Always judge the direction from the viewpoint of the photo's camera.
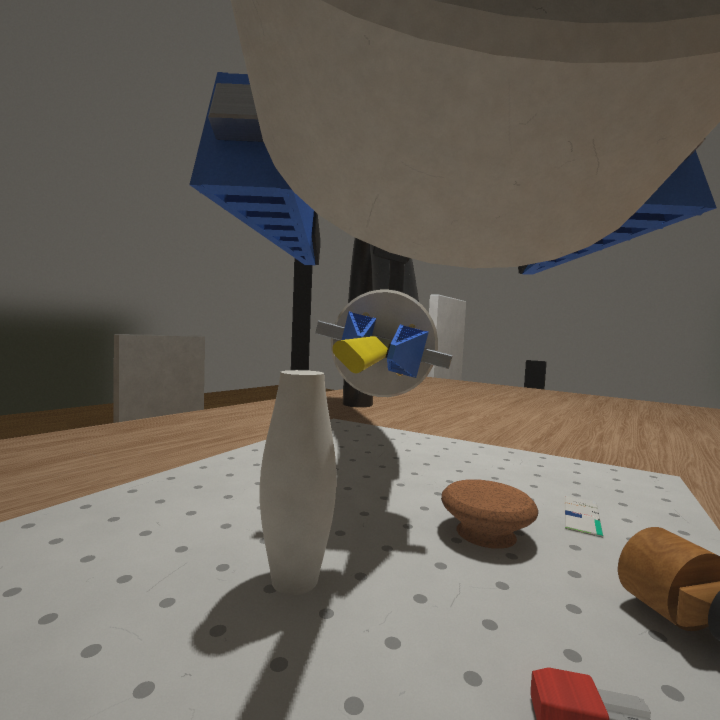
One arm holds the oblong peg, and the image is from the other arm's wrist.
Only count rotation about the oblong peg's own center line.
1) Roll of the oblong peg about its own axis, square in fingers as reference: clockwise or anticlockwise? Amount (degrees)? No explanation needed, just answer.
30° clockwise
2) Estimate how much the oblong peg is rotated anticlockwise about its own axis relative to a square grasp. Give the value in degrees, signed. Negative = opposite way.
-30
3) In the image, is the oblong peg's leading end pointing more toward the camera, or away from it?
toward
